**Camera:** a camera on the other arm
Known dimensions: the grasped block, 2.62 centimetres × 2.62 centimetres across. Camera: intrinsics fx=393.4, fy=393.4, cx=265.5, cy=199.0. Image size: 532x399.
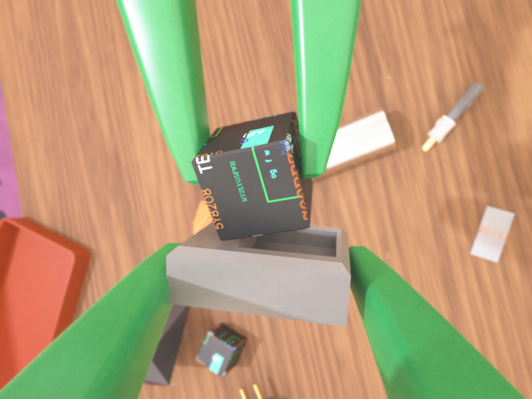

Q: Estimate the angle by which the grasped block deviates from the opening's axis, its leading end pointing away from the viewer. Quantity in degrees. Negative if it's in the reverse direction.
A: 18
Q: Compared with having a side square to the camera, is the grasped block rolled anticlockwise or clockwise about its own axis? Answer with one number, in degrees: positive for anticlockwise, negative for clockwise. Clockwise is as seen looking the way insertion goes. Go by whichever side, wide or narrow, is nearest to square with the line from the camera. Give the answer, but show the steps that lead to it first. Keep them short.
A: Across its leading end, its midline runs from (232, 218) to (309, 206)
Square to the camera, that would run from (231, 223) to (308, 201)
So it's rolled about 15° clockwise
Answer: -15
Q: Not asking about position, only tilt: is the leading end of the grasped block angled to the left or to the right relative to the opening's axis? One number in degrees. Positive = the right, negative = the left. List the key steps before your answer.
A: Leading end at (270, 212)
20 mm back along its center line: (252, 153)
If it were straight, that would be at (273, 147)
The difference has a component of 19.3 px to the left
At about 3.4 px/mm, that's 19.3 / 3.4 = 5.7 mm
Its back end leans asin(5.7 / 20) = 17° that way, so its leading end points to the right
Answer: 17
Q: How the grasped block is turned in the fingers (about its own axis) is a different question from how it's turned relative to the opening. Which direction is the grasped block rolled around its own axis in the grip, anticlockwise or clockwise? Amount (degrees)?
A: anticlockwise, 1°
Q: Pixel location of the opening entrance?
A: (291, 239)
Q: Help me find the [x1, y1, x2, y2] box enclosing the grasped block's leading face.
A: [223, 187, 311, 240]
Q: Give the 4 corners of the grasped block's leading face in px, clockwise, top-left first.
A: (240, 199), (311, 187), (308, 228), (223, 240)
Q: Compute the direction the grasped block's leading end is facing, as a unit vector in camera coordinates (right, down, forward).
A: [0.25, 0.86, 0.43]
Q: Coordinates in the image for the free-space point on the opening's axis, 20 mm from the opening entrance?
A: (295, 173)
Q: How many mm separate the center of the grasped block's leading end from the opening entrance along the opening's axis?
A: 7.2 mm
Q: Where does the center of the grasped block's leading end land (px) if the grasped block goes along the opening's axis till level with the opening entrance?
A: (269, 234)
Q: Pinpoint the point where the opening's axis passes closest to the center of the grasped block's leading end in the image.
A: (293, 216)
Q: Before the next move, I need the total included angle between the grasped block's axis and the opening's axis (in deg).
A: 24°
